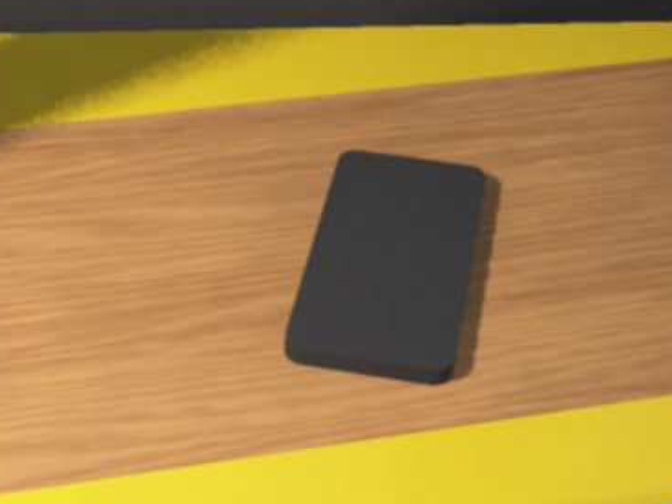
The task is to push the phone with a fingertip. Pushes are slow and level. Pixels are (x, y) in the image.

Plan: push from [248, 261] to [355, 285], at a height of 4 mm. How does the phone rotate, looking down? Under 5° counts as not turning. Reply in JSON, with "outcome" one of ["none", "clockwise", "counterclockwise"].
{"outcome": "counterclockwise"}
